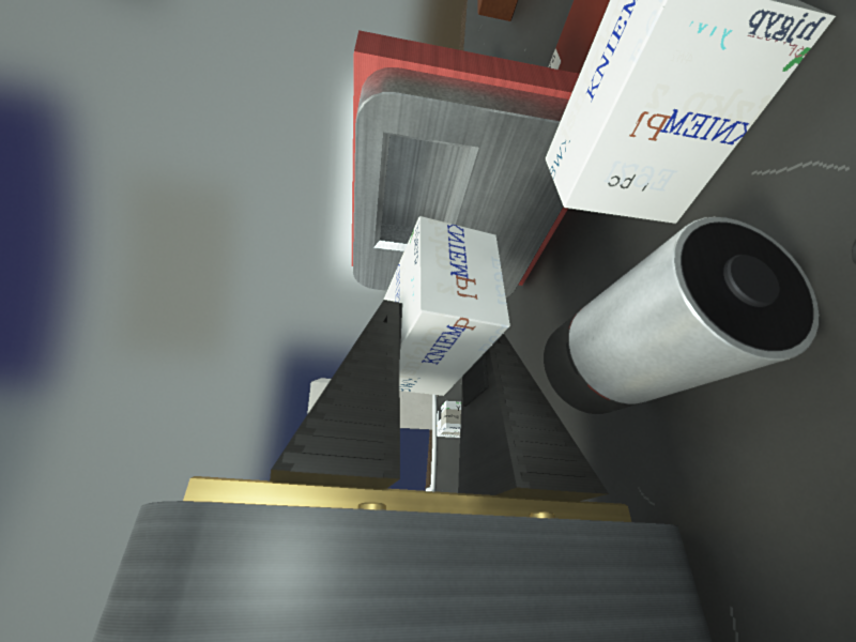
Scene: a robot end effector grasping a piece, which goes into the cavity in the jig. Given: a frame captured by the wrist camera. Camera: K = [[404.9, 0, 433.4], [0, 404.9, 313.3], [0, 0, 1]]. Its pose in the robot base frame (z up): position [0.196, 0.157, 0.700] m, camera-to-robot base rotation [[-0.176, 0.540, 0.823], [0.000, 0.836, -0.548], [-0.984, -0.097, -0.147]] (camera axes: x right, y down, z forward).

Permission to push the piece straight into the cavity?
No. Roll the piece 10° anticlockwise, as seen from its tail end. Shift the piece 4.4 mm to the left. Then slide it straight in.
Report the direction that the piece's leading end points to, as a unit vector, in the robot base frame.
[0.02, -1.00, 0.02]
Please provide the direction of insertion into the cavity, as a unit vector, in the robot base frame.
[0.00, -1.00, 0.00]
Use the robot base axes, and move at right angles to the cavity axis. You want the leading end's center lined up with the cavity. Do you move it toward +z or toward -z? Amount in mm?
+z, 4.5 mm
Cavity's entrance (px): (419,204)
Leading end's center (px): (431,274)
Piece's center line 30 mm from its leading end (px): (434,360)
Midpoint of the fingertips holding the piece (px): (433,323)
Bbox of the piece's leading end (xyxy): [380, 215, 495, 316]
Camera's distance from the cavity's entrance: 14.6 cm
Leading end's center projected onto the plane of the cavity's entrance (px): (432,205)
